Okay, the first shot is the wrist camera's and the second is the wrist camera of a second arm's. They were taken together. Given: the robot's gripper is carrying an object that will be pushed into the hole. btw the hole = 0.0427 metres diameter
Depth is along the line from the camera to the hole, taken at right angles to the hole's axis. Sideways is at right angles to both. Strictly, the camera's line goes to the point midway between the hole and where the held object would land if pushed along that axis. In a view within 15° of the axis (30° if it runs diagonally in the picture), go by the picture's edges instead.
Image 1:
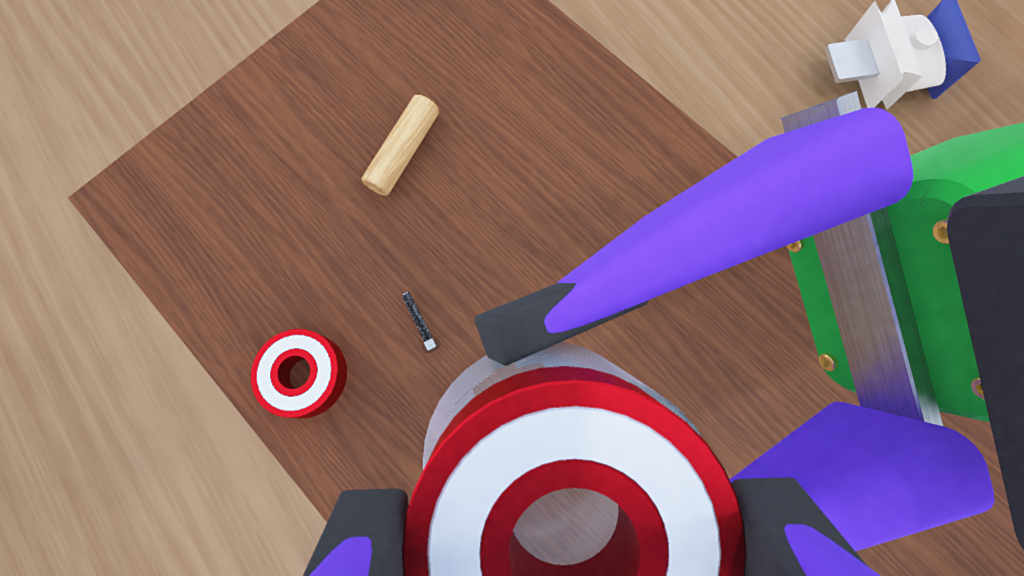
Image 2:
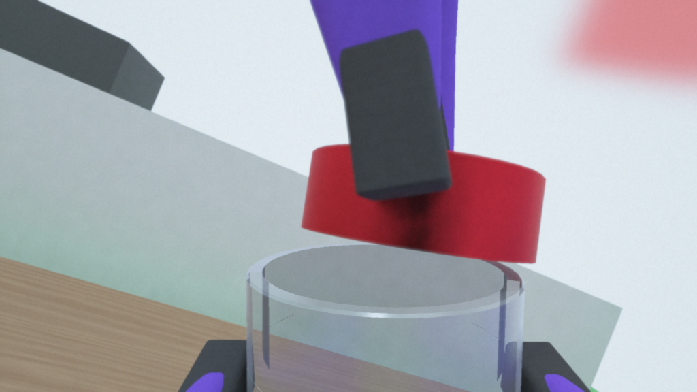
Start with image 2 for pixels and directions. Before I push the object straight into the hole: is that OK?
No. Swing the object's tail end 7° left and 7° towards the camera, pivoting on its leading end. Move the object 5.6 mm left and 2.4 mm towards the camera. Then guide it straight in.
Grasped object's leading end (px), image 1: (563, 510)
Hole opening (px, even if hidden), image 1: (579, 527)
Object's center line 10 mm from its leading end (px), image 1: (570, 539)
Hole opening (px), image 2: (381, 266)
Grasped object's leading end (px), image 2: (412, 242)
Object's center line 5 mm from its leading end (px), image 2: (416, 215)
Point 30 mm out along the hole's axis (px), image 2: (384, 100)
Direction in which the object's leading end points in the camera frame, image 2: [-0.14, 0.99, -0.04]
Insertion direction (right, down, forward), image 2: [-0.01, 1.00, 0.06]
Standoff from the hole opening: 4.3 mm
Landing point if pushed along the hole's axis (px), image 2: (411, 264)
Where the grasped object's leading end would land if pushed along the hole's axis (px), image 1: (557, 497)
